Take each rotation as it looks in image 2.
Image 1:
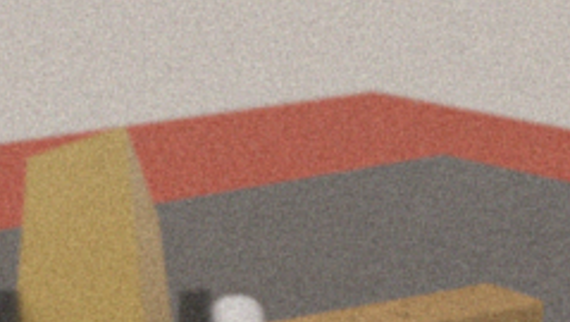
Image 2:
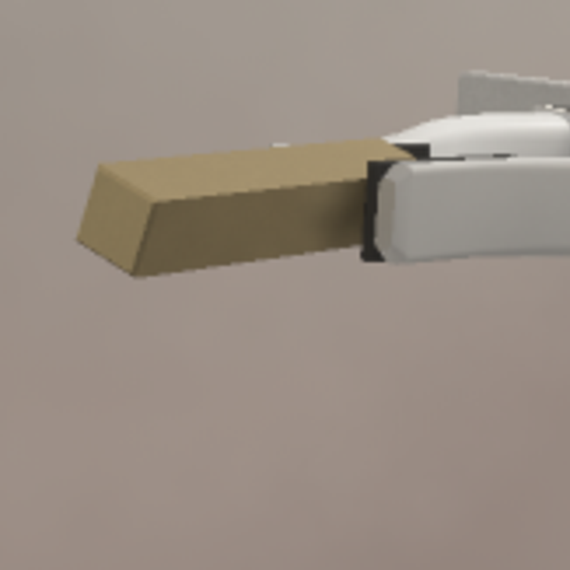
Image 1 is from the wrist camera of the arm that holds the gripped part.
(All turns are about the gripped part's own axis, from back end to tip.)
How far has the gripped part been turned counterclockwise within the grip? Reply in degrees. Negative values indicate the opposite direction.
-19

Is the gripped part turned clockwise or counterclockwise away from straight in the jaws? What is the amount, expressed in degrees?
clockwise, 19°
